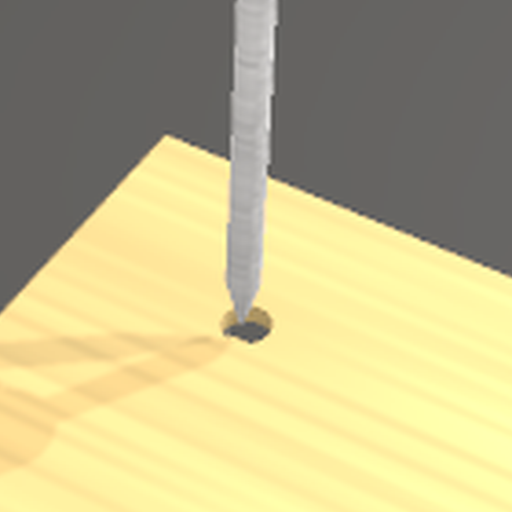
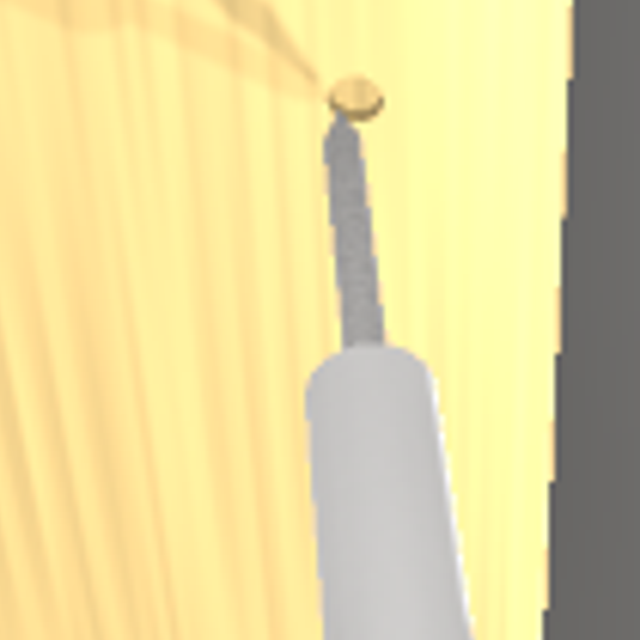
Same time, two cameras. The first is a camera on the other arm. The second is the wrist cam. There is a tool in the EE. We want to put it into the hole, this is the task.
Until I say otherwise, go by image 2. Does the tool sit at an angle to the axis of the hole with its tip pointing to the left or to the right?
Left

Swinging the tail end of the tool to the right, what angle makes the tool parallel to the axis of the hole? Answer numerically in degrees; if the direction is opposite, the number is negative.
-6.8

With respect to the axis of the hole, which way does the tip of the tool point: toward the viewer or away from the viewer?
Away
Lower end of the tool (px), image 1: (241, 322)
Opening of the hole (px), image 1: (246, 324)
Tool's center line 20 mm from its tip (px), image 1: (253, 76)
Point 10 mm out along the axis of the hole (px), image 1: (243, 218)
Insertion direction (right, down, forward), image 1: [0.02, 0.68, 0.73]
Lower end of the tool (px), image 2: (338, 112)
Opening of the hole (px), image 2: (355, 99)
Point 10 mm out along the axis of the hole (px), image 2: (345, 186)
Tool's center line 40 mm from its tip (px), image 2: (387, 545)
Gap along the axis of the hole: 1.2 mm
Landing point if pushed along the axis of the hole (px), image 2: (340, 103)
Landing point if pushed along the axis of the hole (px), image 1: (241, 334)

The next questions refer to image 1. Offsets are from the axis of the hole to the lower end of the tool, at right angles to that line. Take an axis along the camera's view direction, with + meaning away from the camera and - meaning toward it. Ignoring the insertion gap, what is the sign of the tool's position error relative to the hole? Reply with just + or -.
-

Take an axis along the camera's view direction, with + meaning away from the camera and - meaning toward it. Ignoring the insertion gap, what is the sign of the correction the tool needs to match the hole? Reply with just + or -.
+
